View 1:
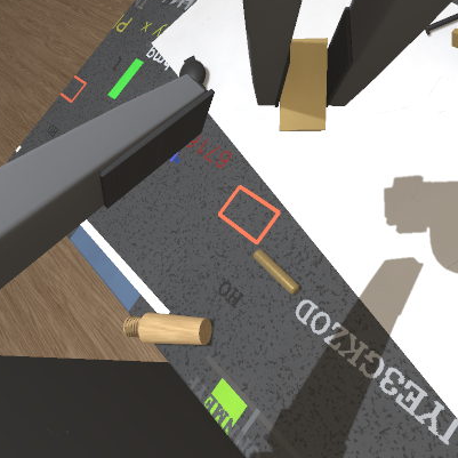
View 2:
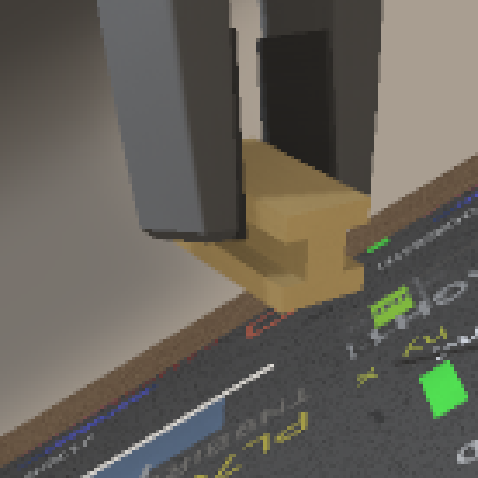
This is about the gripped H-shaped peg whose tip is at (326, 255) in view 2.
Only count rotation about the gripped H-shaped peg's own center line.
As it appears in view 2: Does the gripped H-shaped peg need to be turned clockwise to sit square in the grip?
Yes
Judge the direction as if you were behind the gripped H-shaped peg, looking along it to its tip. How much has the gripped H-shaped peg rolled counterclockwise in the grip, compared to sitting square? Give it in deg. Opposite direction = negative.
-6
